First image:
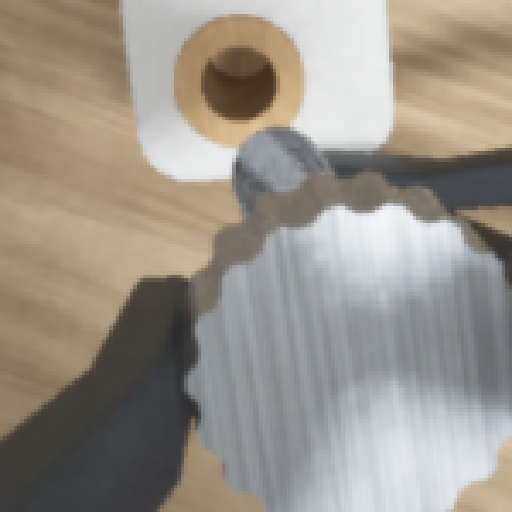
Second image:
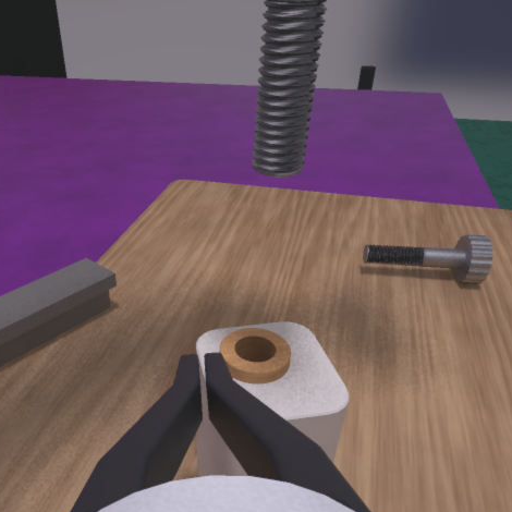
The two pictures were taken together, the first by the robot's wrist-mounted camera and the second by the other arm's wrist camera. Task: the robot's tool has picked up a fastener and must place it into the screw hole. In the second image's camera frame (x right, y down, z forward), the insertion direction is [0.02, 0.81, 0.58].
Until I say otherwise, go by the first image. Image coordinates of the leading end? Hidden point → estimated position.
[277, 170]
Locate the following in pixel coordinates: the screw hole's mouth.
[239, 84]
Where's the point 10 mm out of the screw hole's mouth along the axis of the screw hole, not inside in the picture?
[239, 93]
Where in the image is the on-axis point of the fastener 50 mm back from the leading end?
[316, 264]
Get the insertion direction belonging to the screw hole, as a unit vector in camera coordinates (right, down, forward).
[-0.04, -0.24, 0.97]
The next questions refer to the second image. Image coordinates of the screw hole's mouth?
[255, 348]
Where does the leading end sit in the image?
[277, 167]
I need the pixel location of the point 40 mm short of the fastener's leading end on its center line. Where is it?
[294, 12]
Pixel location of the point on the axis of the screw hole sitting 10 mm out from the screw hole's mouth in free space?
[256, 328]
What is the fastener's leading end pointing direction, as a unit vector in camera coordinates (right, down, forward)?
[0.01, 0.76, 0.65]
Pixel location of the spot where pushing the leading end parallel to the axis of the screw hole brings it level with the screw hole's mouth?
[259, 358]
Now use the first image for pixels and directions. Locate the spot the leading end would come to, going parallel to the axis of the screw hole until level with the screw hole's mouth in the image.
[269, 81]
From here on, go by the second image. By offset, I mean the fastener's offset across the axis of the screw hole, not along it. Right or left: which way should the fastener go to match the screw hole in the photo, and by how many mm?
Left, 2.1 mm
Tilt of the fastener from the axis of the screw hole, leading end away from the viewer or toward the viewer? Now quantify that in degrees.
away, 4.6°
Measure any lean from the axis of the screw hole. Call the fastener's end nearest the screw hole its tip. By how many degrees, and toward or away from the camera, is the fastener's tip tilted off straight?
4.6 degrees, away from the camera.
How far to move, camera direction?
6.1 mm away from the camera.
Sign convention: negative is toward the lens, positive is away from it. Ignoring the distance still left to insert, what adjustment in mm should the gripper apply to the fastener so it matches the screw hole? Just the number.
6.1
